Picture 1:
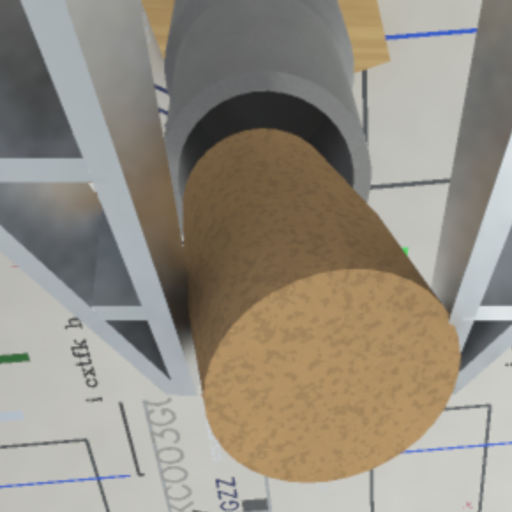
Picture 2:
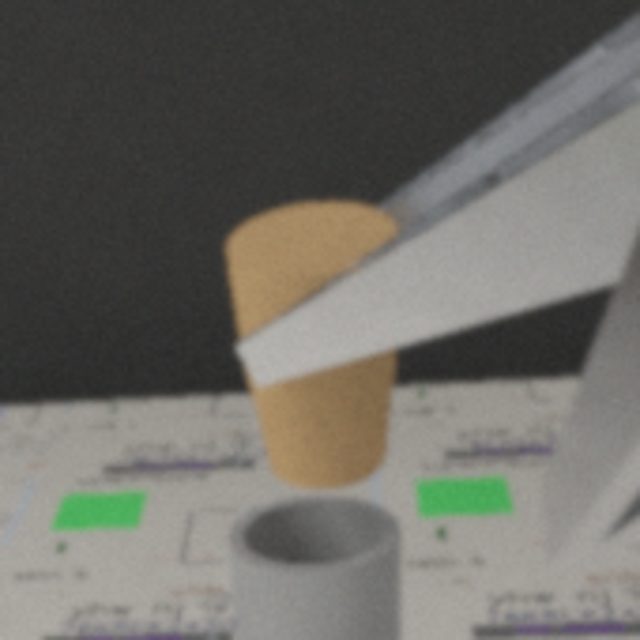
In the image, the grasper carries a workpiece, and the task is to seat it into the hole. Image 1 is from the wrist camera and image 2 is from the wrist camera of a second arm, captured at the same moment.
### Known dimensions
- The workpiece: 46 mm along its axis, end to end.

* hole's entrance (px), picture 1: (266, 181)
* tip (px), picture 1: (259, 205)
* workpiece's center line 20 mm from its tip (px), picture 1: (287, 272)
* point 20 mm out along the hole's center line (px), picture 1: (269, 237)
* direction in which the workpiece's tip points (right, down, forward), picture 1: [-0.23, -0.67, 0.71]
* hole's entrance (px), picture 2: (313, 531)
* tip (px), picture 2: (327, 456)
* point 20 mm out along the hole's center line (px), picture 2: (310, 441)
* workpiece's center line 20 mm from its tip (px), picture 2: (320, 367)
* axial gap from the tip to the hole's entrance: 16.1 mm
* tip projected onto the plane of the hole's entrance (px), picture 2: (330, 528)
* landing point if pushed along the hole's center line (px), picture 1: (257, 162)

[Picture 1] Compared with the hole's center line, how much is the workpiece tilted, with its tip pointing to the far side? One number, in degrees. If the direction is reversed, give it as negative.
-2

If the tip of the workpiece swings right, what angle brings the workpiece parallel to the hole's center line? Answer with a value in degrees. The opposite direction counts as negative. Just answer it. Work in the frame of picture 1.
10

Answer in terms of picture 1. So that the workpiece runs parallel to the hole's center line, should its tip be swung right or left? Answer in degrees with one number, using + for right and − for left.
10

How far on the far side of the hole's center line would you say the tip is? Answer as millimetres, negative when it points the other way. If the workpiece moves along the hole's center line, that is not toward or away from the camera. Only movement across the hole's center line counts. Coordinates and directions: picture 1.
-3.3

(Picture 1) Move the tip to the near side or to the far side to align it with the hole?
far side

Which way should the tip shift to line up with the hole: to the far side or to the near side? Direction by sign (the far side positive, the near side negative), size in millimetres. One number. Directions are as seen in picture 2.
-1.0

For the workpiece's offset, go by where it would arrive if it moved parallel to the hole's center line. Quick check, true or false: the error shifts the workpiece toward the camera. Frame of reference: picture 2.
False

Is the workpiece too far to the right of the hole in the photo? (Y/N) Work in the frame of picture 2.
Y

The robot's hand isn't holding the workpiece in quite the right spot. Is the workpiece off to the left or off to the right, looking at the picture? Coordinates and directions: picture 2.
It's off to the right.
